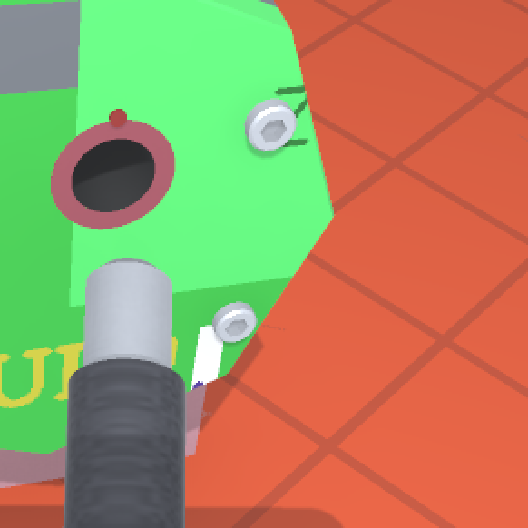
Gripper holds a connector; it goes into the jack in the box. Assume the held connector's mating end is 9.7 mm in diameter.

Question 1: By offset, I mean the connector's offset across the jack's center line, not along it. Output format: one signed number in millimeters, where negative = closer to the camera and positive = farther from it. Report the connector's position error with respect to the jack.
2
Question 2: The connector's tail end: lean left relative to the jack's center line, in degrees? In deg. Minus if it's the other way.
21
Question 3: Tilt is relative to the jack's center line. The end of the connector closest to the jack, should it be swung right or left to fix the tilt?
It should be swung left.
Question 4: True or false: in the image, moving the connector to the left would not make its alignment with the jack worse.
False
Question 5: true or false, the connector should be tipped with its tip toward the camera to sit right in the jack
false
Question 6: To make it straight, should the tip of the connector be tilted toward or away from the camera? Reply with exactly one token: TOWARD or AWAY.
AWAY
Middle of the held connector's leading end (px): [129, 274]
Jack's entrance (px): [113, 176]
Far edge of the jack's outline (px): [126, 207]
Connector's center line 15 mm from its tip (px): [126, 395]
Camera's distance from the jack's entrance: 15.4 cm
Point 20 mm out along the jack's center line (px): [164, 294]
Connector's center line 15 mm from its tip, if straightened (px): [168, 369]
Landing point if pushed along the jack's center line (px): [98, 201]
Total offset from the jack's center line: 4 mm
